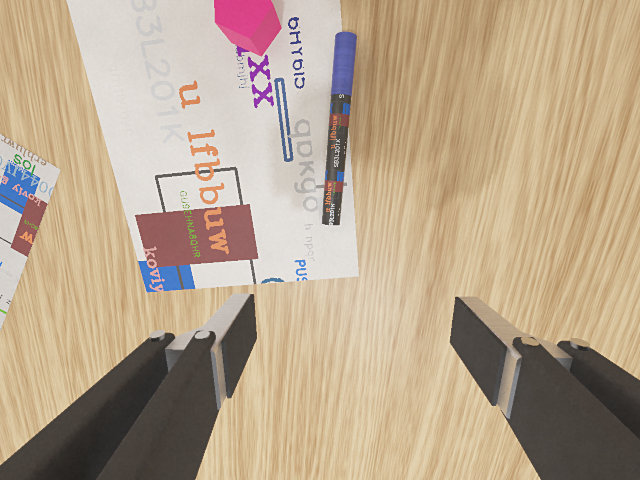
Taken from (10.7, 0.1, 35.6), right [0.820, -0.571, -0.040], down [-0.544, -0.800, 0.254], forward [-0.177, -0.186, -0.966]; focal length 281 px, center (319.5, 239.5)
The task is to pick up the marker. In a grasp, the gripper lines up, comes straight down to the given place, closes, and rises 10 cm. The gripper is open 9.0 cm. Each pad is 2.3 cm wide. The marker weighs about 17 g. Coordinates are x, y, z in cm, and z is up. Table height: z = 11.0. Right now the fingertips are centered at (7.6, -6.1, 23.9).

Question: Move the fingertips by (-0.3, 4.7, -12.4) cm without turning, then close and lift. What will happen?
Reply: It's held firmly, and lifts cleanly.

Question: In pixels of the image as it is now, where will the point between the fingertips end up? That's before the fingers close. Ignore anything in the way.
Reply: (309, 203)

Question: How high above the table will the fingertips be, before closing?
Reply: 0.5 cm
